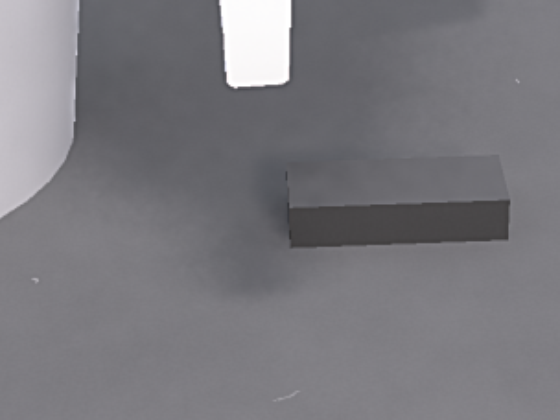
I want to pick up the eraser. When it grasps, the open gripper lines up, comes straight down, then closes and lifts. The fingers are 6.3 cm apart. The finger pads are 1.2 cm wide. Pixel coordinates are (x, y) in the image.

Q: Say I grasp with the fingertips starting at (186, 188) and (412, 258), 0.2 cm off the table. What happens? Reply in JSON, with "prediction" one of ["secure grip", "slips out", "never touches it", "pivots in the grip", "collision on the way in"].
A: {"prediction": "slips out"}
